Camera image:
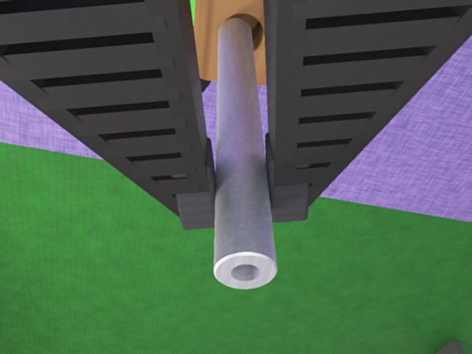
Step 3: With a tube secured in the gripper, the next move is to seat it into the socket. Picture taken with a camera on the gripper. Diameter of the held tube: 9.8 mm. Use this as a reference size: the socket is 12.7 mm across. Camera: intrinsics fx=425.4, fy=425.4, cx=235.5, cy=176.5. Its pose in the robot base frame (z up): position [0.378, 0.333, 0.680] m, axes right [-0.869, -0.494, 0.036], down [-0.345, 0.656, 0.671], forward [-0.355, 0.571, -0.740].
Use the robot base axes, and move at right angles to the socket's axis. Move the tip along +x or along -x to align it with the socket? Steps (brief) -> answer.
Move right ≈ 2.0 mm, along [-0.82, -0.57, 0.00]
Move to the far side ≈ 1.1 mm, along [-0.57, 0.82, 0.00]
x: 2.0 × -0.82 + 1.1 × -0.57 = -2.3 mm
Answer: -x
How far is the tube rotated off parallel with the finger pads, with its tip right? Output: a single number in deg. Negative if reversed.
1
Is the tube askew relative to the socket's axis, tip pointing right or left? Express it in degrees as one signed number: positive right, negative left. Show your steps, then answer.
Tip at [235, 34]
50 mm back along its center line: [239, 143]
If it were straight, that would be at [243, 137]
The difference has a component of 4.2 px left
At about 4.86 px/mm, that's 4.2 / 4.86 = 0.9 mm
Its rear end leans asin(0.9 / 50) = 1° that way, so its tip points right
Answer: 1
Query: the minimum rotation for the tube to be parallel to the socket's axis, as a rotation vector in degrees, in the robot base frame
[2, 0, 0]
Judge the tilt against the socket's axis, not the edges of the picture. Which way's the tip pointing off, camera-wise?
Toward the camera.
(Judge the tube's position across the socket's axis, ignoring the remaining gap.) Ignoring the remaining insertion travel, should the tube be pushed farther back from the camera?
Yes.
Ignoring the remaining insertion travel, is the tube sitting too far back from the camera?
No.
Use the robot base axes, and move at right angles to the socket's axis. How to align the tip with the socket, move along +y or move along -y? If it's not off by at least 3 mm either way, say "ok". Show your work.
Move right ≈ 2.0 mm, along [-0.82, -0.57, 0.00]
Move to the far side ≈ 1.1 mm, along [-0.57, 0.82, 0.00]
y: 2.0 × -0.57 + 1.1 × 0.82 = -0.2 mm
Answer: ok
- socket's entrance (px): [241, 35]
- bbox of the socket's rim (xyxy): [220, 14, 263, 55]
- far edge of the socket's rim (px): [243, 55]
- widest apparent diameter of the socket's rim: 43 px
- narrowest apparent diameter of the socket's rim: 41 px
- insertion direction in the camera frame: [-0.04, -0.67, 0.74]
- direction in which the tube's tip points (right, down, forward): [-0.02, -0.69, 0.72]
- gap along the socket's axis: 1.2 mm
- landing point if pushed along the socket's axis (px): [234, 32]
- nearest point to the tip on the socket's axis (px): [242, 37]
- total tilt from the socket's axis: 2°
